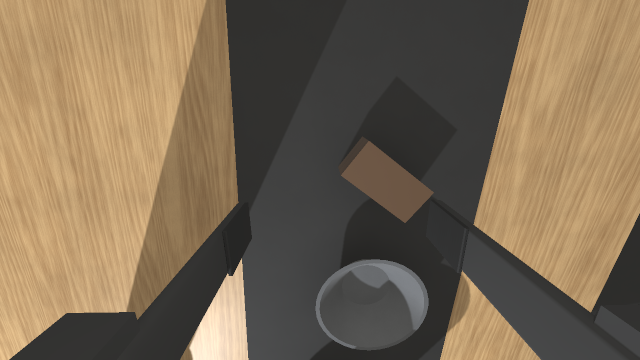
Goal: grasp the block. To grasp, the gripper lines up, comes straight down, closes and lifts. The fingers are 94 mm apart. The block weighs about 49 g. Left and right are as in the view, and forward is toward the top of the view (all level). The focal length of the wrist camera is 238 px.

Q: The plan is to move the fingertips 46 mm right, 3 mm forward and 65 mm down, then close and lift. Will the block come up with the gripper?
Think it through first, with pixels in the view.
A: Open fingertips: (331, 179) and (450, 178)
Their height above the table: 15 mm
Way in: clear.
The fingers overlap it by 12 mm from their tips.
Width at the pads: 69 mm
Once gripped, the pads press on it head-on.
Weight: about 49 g
Center of mass: (383, 179), 2 mm horizontally from the middle of where it's gripped
The pads can hold that.
Answer: Yes.

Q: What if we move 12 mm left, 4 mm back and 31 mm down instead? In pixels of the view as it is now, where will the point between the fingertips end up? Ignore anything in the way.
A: (317, 204)

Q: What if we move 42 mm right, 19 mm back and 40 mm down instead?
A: (392, 217)

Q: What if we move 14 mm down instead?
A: (337, 208)

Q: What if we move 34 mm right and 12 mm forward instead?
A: (405, 198)
